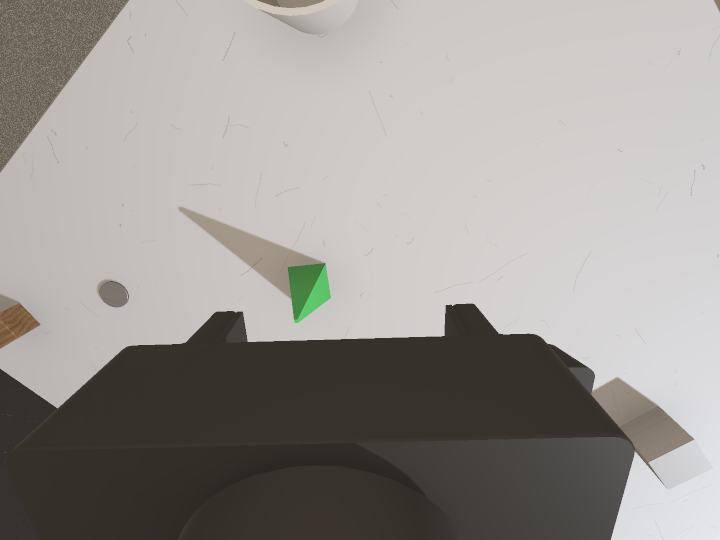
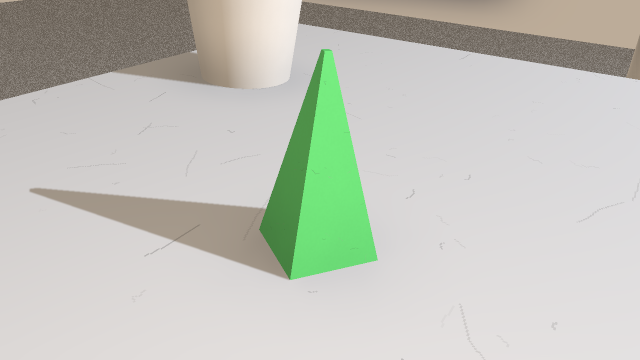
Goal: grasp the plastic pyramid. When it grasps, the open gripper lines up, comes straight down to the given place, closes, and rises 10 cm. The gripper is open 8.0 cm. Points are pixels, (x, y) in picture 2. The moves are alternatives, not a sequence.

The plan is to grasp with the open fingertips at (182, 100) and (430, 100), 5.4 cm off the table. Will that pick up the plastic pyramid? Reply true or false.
true

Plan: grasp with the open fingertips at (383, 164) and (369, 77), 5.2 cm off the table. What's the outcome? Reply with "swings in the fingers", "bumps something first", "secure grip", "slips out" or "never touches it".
slips out

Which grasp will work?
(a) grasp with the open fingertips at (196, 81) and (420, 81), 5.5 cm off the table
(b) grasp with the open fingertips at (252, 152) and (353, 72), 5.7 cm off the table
(b)

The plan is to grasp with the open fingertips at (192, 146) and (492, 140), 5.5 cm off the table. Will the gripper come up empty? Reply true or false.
true

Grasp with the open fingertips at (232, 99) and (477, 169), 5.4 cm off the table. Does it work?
No

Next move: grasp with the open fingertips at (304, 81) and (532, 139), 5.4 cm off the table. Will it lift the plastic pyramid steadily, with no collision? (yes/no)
no

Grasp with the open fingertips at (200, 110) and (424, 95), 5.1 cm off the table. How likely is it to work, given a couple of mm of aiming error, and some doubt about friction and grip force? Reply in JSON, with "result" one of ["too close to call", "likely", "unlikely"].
{"result": "likely"}
